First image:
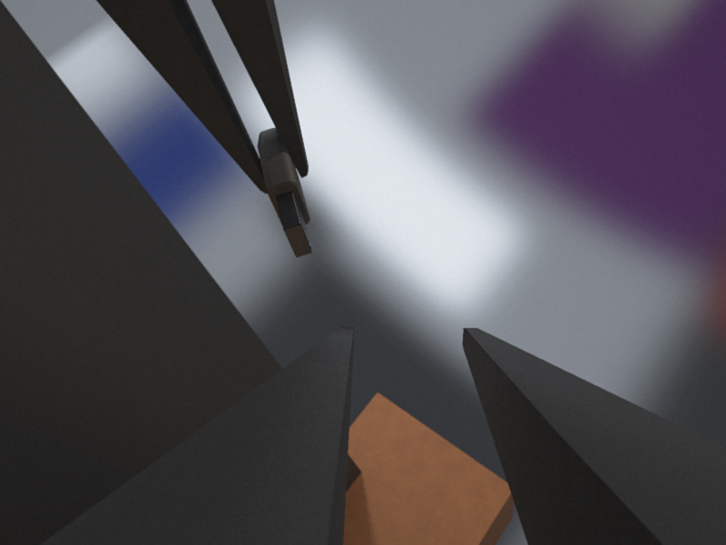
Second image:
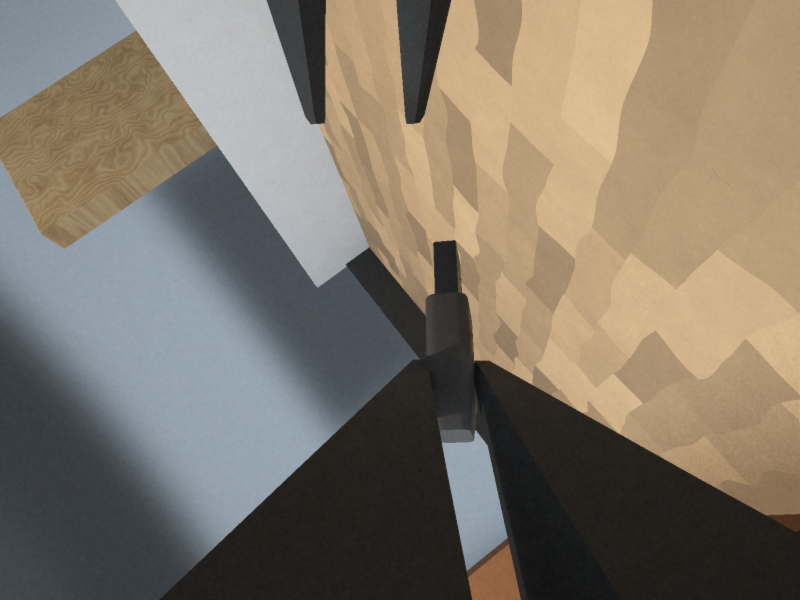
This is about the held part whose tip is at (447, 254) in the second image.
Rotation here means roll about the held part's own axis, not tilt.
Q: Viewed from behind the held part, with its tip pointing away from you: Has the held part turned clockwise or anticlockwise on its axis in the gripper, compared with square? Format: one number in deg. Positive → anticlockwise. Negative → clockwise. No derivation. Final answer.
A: 9.8
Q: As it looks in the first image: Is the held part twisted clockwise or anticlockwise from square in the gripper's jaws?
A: Clockwise
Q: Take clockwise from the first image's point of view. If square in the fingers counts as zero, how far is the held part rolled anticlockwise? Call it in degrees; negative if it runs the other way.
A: -9.8
